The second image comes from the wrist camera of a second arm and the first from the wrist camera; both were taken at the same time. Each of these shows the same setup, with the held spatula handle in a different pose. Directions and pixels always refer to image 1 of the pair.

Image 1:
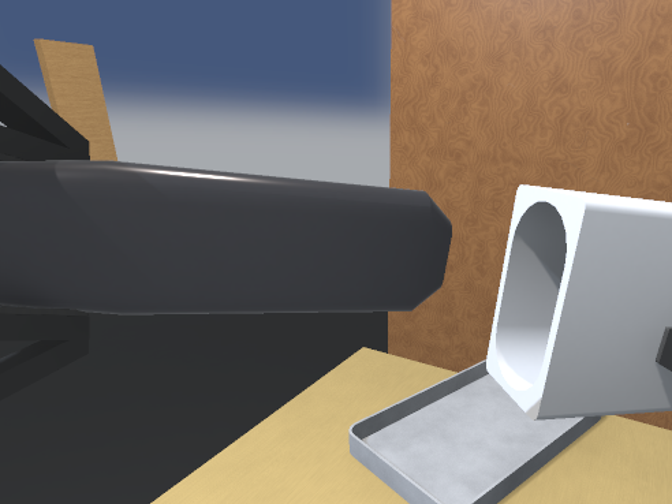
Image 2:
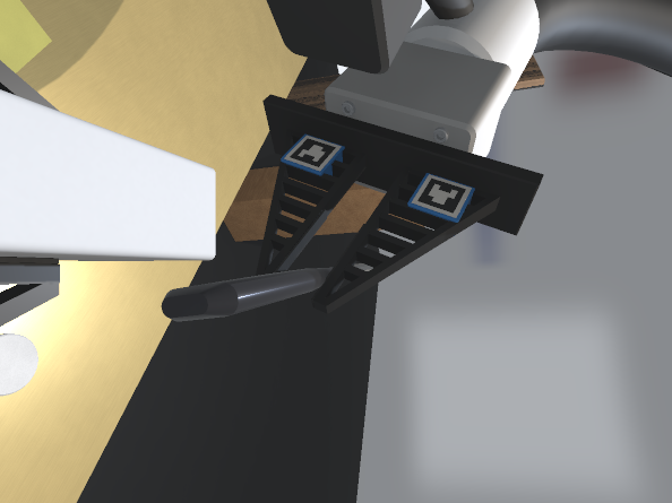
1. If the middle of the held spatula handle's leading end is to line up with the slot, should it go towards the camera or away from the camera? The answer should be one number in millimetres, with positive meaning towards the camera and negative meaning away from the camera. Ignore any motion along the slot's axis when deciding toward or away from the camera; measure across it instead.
14.2

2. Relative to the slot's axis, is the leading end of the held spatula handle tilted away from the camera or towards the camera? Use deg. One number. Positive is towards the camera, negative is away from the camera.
-4

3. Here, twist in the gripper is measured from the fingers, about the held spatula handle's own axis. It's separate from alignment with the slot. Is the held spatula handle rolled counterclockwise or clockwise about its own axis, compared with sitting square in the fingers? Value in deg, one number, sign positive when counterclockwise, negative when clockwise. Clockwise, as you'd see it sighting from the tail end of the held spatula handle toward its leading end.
-29

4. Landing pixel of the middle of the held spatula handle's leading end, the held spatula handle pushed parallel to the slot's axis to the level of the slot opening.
(478, 256)

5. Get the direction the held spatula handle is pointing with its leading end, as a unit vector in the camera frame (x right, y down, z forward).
[0.91, -0.03, 0.41]

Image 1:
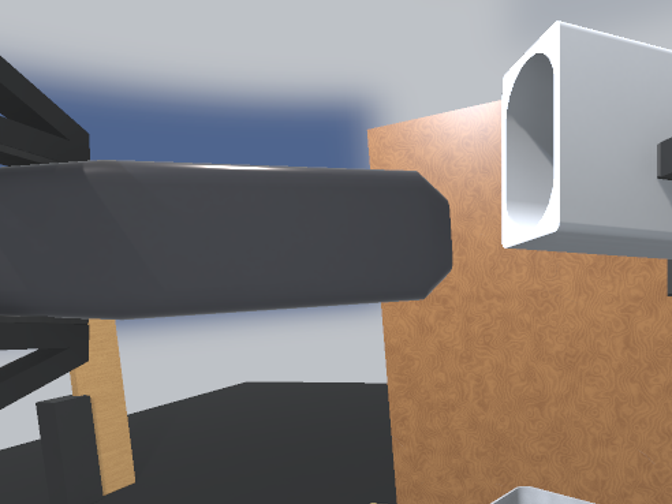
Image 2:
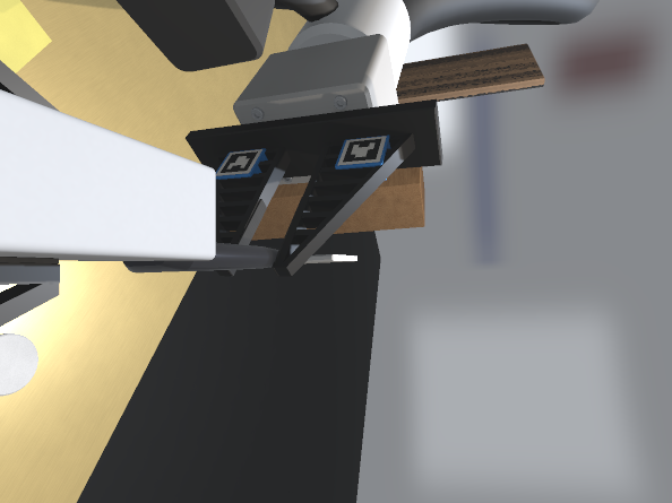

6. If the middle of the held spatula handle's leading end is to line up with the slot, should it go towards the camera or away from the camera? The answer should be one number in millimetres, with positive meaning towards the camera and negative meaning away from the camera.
2.2

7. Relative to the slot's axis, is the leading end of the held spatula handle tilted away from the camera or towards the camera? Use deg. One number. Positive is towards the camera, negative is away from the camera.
-3

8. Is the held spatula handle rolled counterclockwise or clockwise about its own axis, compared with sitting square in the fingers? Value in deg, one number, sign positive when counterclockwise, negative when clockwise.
-2

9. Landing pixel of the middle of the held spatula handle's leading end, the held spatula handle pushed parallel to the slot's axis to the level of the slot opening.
(506, 240)

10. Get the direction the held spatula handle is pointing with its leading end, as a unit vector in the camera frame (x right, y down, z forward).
[0.93, -0.08, 0.36]
